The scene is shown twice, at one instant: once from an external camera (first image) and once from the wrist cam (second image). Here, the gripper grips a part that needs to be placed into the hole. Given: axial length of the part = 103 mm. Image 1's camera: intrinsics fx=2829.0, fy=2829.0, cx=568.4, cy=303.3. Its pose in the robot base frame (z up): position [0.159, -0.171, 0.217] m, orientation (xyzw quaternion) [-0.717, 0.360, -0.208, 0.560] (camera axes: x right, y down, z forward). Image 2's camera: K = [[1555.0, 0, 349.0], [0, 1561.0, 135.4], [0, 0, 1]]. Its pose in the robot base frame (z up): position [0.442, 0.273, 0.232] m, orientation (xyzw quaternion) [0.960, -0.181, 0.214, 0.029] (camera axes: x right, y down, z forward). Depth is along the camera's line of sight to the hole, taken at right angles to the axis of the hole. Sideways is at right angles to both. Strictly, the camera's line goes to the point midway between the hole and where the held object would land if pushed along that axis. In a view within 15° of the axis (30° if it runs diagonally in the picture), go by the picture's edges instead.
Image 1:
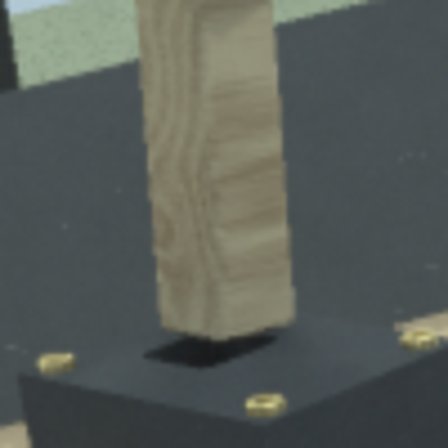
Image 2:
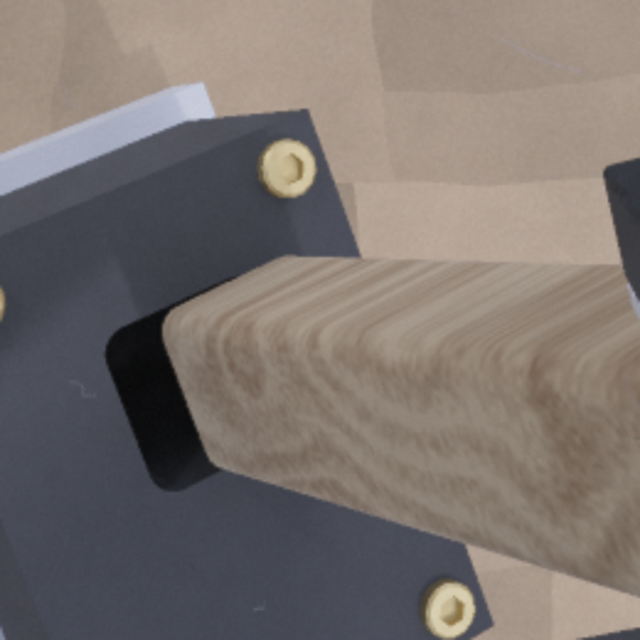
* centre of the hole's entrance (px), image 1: (210, 347)
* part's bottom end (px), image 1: (228, 326)
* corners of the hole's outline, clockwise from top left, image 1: (135, 356), (214, 325), (285, 338), (206, 370)
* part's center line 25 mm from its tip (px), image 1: (218, 197)
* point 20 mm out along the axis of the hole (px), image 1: (195, 246)
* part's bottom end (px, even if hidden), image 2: (255, 360)
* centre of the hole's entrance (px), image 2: (207, 382)
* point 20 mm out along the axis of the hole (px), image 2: (272, 406)
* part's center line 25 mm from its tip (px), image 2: (364, 377)
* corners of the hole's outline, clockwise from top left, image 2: (96, 338), (253, 267), (311, 424), (159, 502)
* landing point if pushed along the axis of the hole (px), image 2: (247, 358)
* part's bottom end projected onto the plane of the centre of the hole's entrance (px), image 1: (230, 338)
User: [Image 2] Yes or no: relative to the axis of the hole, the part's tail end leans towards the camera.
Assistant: no
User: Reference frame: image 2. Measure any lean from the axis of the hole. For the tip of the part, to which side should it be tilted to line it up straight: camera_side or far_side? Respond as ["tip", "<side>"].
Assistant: ["tip", "far_side"]
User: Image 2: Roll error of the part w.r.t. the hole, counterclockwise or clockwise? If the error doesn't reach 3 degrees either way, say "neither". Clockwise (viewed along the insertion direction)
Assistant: neither
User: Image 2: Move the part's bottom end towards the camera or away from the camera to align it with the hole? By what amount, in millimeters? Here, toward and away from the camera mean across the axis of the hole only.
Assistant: 4 mm towards
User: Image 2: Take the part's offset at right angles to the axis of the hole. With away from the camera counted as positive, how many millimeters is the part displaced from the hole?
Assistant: 4 mm
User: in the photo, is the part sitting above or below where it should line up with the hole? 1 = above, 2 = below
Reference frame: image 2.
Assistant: 1
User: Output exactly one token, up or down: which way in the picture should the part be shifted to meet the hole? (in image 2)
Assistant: down
